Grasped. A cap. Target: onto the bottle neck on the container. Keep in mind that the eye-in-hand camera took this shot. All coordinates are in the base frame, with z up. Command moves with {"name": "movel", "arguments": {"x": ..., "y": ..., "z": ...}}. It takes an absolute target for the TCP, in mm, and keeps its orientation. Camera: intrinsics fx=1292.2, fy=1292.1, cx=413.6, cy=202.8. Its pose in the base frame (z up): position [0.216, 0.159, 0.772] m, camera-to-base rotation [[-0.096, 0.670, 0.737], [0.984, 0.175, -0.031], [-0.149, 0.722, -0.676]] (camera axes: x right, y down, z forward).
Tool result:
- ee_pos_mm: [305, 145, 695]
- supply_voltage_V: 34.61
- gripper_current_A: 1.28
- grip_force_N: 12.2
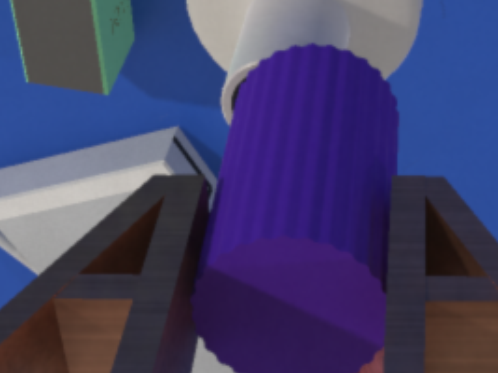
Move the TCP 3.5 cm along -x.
{"name": "movel", "arguments": {"x": 270, "y": 145, "z": 695}}
